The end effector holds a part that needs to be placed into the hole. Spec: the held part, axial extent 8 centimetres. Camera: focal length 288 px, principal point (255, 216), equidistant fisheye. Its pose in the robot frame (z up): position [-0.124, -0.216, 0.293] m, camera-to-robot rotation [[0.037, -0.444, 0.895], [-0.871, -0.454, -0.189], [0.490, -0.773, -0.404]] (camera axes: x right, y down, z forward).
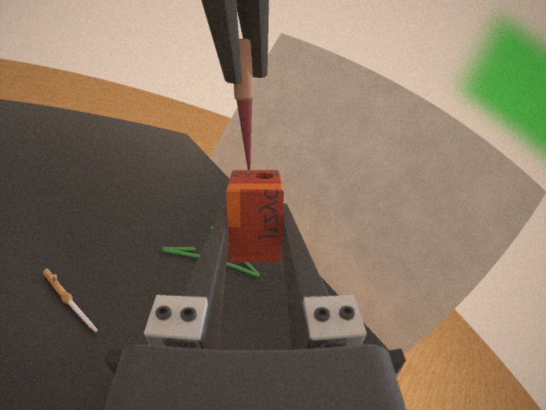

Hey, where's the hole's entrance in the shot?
(264, 175)

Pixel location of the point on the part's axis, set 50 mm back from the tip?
(243, 89)

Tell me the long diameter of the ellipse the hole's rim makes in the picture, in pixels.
19 px

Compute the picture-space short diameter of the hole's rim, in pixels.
6 px

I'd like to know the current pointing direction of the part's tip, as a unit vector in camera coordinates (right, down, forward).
[0.06, 0.90, 0.43]

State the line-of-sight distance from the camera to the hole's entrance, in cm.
17.2 cm

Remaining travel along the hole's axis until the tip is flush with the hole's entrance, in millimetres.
1.0 mm

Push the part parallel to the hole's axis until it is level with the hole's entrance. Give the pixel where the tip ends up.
(249, 170)

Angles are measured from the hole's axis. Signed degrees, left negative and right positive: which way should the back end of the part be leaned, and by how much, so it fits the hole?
+3°

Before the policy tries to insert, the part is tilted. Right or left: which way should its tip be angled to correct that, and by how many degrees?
Left, 3 degrees

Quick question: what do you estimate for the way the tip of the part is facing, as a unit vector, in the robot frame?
[-0.01, -0.54, -0.84]

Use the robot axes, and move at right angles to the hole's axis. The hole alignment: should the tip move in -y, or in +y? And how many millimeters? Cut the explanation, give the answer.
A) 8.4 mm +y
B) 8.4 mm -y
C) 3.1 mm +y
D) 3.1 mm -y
B

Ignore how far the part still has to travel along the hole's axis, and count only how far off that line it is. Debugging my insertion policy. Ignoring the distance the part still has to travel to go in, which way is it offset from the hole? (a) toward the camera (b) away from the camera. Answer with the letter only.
b

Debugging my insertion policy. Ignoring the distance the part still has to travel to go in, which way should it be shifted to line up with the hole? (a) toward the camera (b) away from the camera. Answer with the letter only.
a
